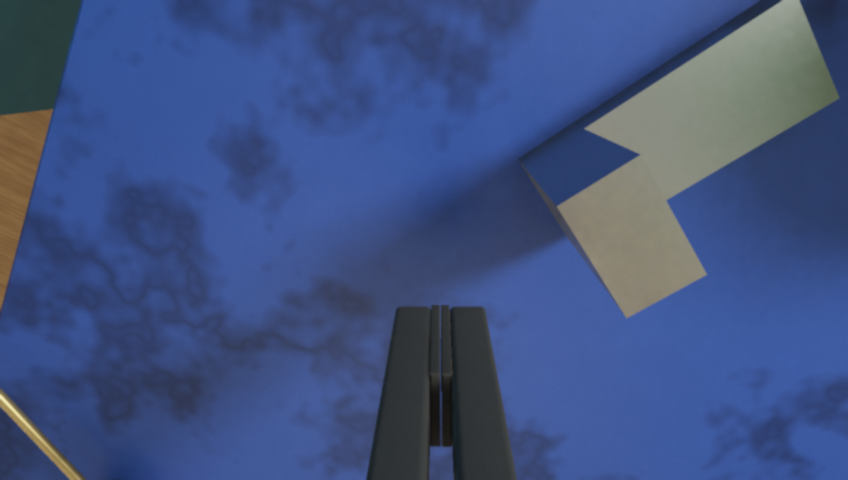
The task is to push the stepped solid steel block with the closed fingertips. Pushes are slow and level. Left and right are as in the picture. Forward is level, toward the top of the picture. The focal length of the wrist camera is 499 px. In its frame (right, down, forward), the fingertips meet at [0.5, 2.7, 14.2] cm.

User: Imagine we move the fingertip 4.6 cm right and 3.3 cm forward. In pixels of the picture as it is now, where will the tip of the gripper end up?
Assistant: [621, 224]

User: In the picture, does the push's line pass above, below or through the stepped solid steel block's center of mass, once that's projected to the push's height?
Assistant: Through it

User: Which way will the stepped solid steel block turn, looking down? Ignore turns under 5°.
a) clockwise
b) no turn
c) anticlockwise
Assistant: b

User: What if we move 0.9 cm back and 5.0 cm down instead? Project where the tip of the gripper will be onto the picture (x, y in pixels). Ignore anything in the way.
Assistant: [439, 288]

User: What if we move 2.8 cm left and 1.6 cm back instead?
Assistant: [344, 381]
